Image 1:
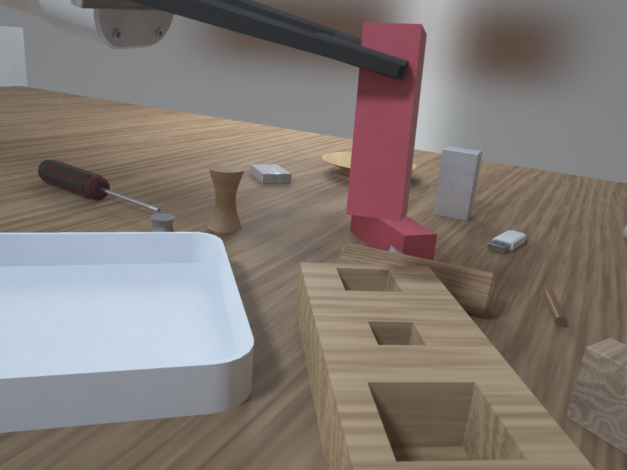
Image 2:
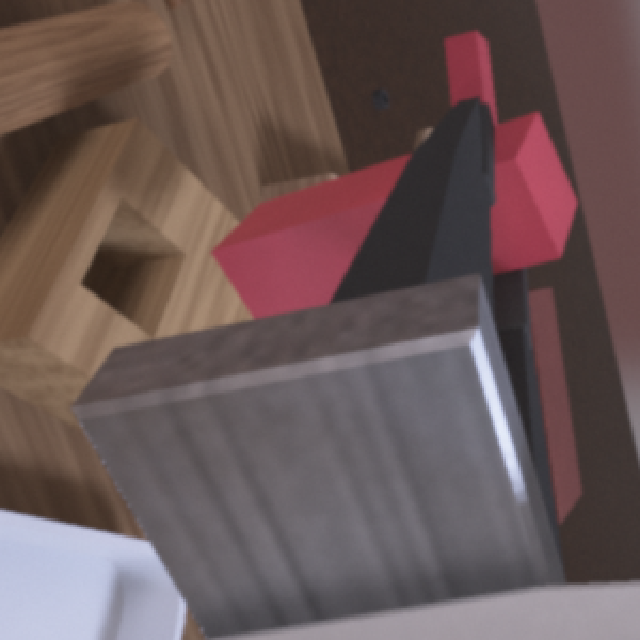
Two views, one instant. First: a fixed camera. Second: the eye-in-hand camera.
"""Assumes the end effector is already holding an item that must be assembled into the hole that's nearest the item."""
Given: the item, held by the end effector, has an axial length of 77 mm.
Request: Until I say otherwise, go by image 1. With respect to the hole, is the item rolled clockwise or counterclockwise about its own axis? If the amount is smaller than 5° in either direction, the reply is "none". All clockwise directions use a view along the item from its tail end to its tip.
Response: Clockwise

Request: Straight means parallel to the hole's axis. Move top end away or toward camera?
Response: toward

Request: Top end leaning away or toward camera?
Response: away

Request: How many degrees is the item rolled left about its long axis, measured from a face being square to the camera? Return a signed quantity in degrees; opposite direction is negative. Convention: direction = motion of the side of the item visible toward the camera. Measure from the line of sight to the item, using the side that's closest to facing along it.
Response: +9

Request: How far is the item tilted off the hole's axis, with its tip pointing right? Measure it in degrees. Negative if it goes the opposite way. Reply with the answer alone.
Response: +1

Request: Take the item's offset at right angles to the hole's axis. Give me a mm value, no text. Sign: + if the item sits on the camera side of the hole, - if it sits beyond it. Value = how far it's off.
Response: 6
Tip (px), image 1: [377, 214]
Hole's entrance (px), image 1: [368, 279]
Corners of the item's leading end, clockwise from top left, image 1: [346, 214], [357, 208], [407, 213], [400, 220]
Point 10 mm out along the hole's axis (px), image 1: [370, 259]
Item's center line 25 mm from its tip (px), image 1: [383, 156]
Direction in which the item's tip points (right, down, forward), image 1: [-0.08, 0.98, 0.19]
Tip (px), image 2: [261, 265]
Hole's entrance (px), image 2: [137, 268]
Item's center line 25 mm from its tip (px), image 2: [344, 241]
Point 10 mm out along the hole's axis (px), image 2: [169, 262]
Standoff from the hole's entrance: 33 mm
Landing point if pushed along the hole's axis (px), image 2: [151, 282]
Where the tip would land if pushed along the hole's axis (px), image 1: [368, 284]
